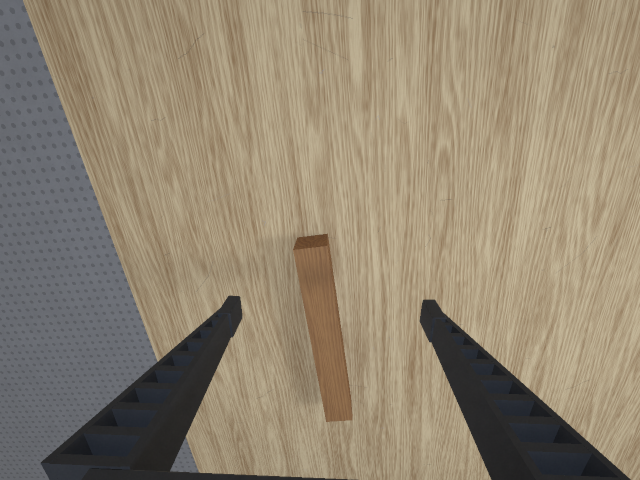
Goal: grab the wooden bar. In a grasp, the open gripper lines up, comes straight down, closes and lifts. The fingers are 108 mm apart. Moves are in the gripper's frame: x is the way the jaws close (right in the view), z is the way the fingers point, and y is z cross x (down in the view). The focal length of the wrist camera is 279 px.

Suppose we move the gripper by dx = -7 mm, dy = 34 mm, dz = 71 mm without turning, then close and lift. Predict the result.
It's held firmly, and lifts cleanly.

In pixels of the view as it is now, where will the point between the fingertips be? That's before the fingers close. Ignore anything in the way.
[322, 294]

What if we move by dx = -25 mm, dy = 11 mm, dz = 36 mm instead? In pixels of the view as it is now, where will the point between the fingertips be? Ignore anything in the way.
[296, 292]

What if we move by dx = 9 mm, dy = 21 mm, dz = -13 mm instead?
[345, 351]

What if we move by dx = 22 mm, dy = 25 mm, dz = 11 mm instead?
[363, 332]

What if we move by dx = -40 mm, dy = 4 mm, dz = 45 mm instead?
[278, 277]

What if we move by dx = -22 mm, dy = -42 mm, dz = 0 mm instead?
[291, 244]

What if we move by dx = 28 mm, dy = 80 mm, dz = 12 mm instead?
[367, 392]

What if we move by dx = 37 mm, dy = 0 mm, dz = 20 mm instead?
[386, 292]
